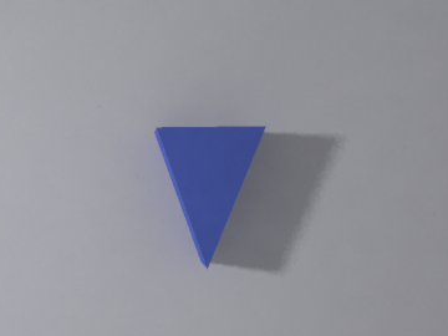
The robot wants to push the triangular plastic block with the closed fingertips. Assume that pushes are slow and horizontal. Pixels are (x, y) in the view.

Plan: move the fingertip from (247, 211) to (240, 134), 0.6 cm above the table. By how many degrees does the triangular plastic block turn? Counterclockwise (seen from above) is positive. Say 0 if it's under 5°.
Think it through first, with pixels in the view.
In the view, it goes mostly up.
The center of mass is at (206, 176).
The push's line passes right of the center of mass.
Pushing up, right of the center of mass, turns it counterclockwise.
Answer: 19
